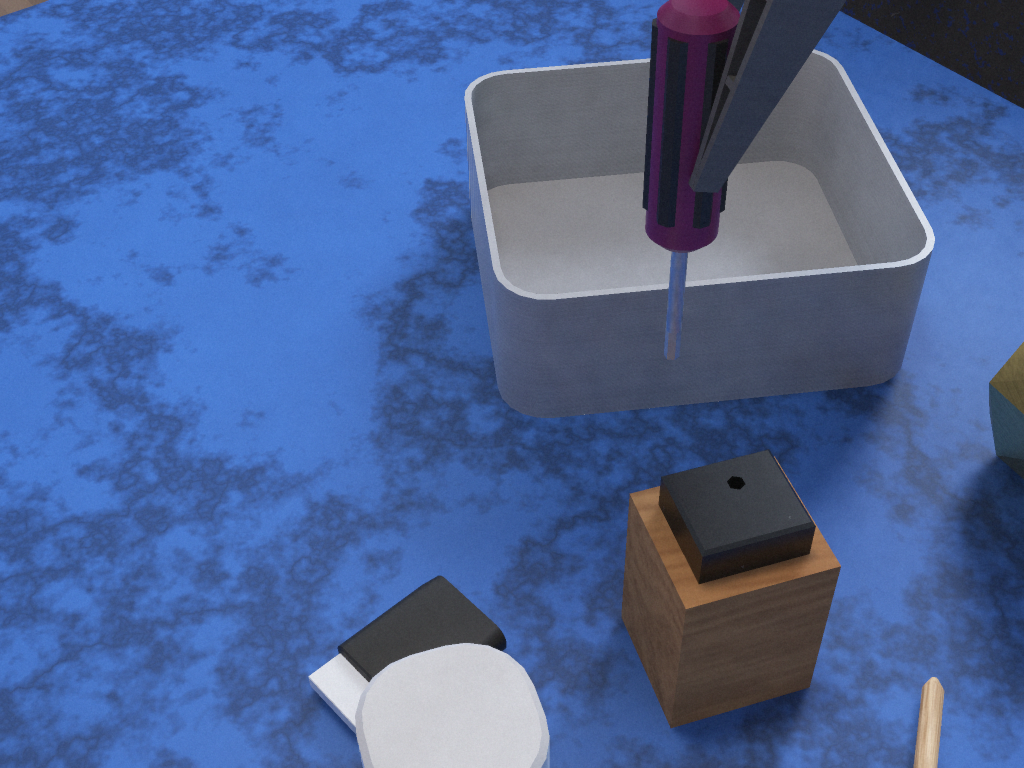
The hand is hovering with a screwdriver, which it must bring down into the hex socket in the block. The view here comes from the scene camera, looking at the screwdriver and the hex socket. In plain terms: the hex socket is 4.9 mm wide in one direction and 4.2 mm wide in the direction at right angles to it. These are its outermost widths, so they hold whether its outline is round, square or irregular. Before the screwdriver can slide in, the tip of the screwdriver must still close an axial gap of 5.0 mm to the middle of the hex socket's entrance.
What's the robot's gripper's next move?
Swing the screwdriver's tail end 3° nearer to the camera, pivoting on its lower end. Move the screwdriver 21.0 mm to the right and 38.8 mm nearer to the camera. Then guide it straight in.
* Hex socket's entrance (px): (736, 482)
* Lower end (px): (671, 355)
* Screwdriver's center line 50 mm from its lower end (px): (683, 207)
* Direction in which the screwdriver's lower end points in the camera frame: [0.02, 0.74, 0.68]
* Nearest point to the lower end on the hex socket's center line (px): (738, 469)
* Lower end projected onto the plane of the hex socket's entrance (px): (670, 368)
